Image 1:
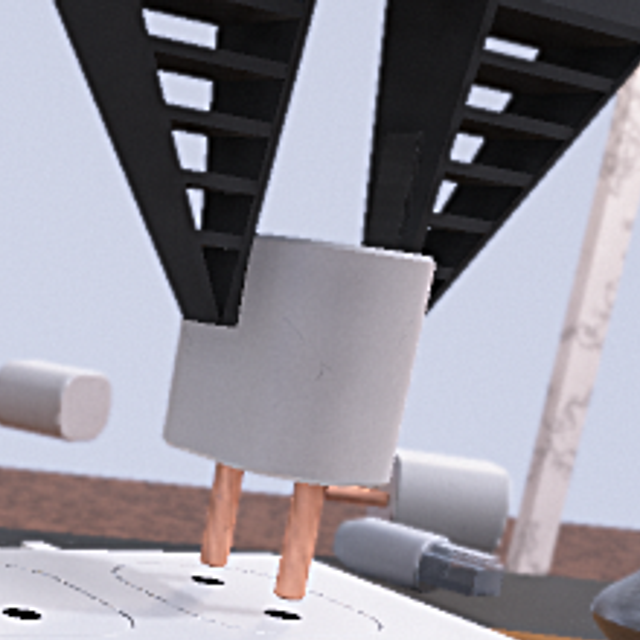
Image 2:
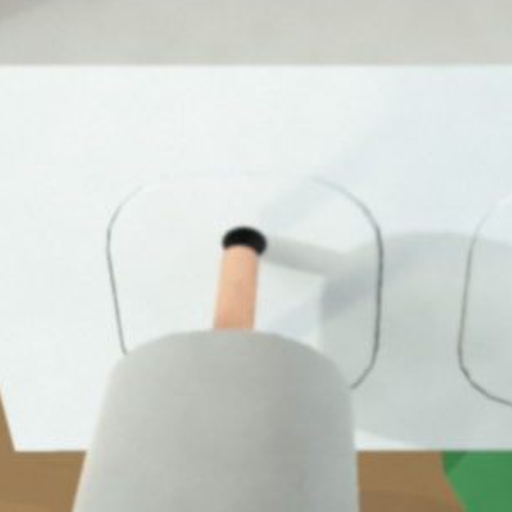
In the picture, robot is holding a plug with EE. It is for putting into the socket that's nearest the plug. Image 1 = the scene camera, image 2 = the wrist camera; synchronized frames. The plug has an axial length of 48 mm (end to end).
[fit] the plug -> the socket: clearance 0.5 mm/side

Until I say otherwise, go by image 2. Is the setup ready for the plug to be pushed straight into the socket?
Yes. It's lined up and straight, so guide it straight in.

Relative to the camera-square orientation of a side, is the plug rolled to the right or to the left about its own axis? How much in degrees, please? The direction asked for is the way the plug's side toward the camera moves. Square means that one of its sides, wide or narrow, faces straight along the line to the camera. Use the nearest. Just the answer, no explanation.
6 degrees left

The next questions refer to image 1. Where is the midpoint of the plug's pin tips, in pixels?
(249, 580)

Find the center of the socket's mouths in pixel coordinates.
(243, 597)

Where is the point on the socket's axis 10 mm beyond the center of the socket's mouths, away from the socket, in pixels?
(255, 531)

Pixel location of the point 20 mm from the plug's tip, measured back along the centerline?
(274, 446)

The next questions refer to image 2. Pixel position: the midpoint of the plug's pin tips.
(243, 316)

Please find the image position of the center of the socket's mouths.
(247, 301)

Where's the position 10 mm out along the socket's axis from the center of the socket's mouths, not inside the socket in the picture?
(242, 368)

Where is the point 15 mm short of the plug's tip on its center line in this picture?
(233, 426)

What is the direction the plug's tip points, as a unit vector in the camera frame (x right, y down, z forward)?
[0.00, -0.51, 0.86]

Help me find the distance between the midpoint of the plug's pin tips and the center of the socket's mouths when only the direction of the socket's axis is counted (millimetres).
3

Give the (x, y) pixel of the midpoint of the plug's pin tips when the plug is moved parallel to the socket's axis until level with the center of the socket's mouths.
(244, 300)

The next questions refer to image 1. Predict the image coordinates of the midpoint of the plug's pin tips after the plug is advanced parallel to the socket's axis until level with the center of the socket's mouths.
(246, 597)
